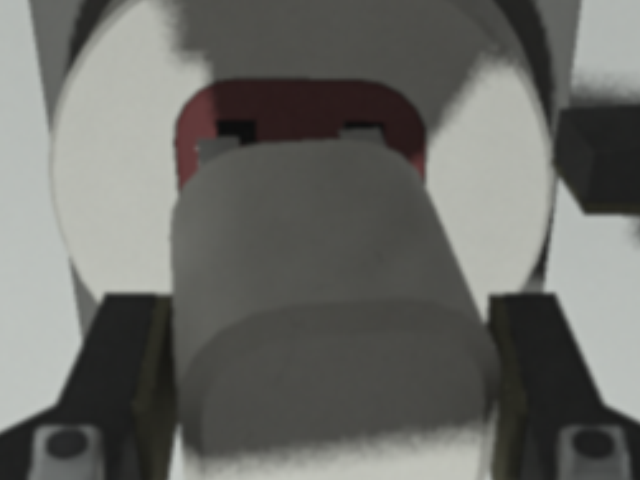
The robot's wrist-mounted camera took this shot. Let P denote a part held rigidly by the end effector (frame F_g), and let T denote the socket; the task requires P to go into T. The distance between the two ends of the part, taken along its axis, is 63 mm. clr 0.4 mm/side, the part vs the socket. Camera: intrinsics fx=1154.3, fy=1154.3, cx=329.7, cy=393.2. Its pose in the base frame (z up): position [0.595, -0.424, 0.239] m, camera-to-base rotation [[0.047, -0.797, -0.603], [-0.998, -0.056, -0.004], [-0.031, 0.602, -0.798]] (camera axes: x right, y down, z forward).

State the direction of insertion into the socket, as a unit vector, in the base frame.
[0.00, 0.00, -1.00]
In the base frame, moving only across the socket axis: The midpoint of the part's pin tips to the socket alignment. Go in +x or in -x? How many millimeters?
-x, 6 mm
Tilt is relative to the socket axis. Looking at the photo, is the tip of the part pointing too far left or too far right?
It's pointing too far left.
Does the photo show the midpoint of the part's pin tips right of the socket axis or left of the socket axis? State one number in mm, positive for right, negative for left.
-2
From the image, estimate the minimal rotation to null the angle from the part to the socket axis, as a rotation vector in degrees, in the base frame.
[-9, 0, 0]
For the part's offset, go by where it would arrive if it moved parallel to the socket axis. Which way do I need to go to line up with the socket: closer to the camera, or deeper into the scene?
Deeper into the scene.
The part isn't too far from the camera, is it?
No, it isn't.
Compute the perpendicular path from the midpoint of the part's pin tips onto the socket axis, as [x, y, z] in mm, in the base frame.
[-6.3, -1.1, 0.0]
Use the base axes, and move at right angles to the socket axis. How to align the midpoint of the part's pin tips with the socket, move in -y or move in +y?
-y
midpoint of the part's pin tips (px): (289, 198)
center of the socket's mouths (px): (300, 183)
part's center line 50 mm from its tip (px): (330, 384)
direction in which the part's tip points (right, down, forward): [-0.13, -0.60, 0.79]
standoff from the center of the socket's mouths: 18 mm
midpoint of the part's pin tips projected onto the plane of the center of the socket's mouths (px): (295, 150)
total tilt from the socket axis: 9°
